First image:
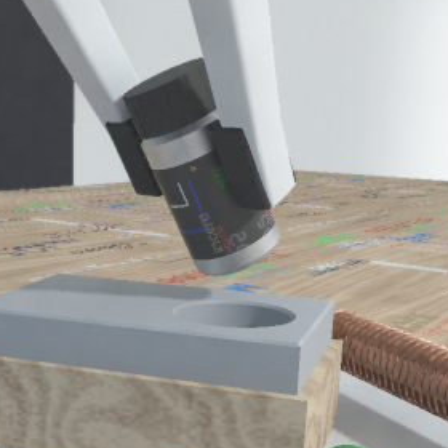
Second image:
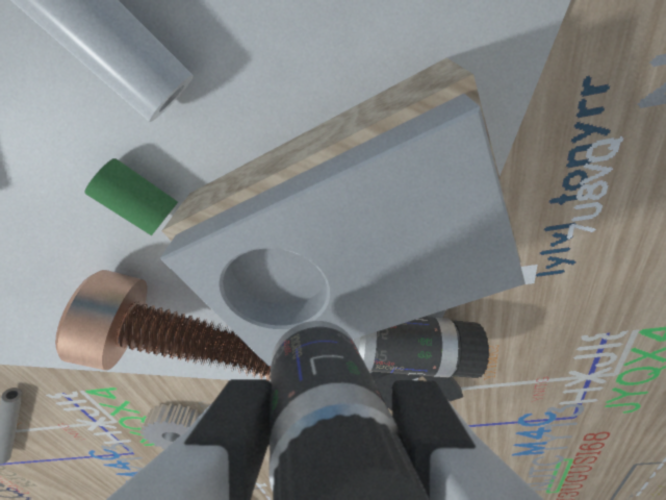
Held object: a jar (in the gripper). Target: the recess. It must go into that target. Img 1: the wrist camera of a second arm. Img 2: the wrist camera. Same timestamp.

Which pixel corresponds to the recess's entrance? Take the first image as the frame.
[233, 312]
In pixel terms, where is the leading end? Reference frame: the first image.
[240, 256]
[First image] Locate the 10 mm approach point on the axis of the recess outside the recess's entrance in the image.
[235, 276]
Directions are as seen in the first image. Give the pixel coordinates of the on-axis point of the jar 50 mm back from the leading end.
[172, 96]
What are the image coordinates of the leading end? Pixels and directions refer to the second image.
[314, 358]
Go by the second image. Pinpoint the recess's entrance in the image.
[275, 292]
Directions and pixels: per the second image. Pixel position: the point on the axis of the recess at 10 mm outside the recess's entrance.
[269, 316]
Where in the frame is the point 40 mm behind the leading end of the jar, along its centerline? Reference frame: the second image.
[338, 460]
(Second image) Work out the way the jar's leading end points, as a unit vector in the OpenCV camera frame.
[-0.17, -0.19, 0.97]
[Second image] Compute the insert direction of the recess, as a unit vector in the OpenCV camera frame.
[0.02, -0.59, 0.81]
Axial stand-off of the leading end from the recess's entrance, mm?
12 mm
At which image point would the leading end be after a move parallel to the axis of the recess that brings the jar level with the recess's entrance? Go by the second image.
[316, 327]
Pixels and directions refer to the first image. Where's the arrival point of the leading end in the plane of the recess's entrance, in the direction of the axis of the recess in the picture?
[238, 298]
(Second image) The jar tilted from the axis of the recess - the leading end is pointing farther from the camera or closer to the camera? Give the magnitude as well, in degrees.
Farther, 27 degrees
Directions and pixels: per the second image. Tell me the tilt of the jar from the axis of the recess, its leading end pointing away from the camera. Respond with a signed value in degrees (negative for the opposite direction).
27
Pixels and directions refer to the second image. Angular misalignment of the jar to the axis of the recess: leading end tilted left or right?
Left
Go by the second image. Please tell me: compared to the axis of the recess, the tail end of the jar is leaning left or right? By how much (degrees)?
Right, 6 degrees
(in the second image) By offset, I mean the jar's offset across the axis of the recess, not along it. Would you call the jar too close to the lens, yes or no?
No
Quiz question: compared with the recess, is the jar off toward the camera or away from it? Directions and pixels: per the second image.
Away from it
